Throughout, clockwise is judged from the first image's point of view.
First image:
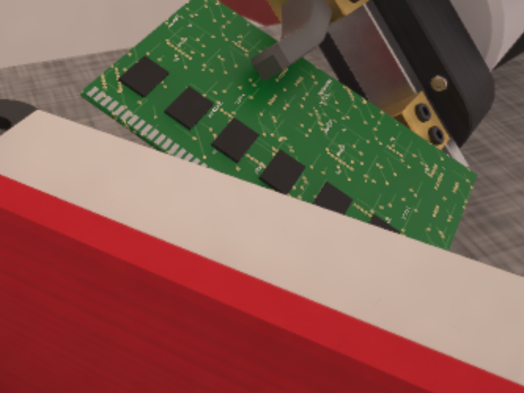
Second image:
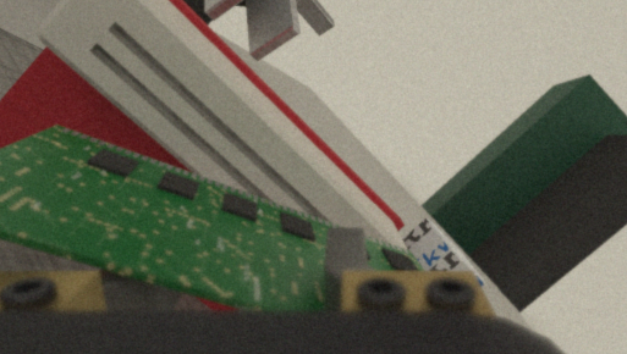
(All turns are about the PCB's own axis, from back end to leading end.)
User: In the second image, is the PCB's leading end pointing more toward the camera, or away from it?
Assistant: Away
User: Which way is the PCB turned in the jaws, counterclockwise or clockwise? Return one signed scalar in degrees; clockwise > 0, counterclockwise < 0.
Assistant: -24
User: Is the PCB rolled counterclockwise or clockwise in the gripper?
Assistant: Counterclockwise
